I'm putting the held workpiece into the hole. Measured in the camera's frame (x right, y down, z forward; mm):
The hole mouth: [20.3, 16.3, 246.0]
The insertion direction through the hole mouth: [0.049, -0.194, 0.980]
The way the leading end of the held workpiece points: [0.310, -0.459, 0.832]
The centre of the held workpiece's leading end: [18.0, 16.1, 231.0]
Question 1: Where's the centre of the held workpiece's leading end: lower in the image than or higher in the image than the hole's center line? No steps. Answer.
Higher

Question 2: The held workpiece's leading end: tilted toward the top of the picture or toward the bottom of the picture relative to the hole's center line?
Up

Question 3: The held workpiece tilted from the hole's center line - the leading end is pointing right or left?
Right

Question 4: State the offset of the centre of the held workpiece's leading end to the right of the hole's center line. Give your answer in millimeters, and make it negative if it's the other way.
-1.6
